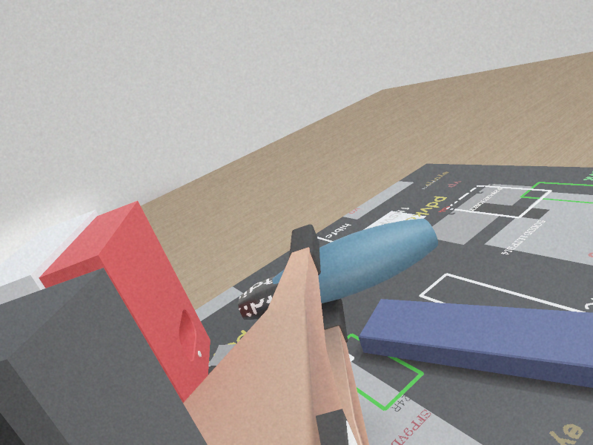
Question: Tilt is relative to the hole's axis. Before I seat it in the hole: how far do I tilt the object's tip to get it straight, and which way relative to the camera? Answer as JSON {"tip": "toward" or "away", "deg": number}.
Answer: {"tip": "toward", "deg": 2}
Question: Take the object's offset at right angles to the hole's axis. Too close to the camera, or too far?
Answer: Too far.
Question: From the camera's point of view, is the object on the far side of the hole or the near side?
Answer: The far side
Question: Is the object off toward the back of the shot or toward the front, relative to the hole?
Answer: Toward the back
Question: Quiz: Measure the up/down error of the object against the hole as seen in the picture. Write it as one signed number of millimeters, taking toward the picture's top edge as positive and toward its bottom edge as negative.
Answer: +1.6 mm
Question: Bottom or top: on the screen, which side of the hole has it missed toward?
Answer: top
